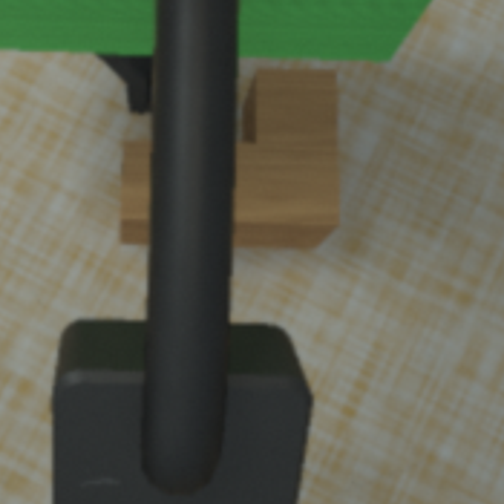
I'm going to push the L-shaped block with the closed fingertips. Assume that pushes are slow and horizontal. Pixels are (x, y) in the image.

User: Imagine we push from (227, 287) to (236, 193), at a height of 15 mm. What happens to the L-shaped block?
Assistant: It slides along with almost no turn.
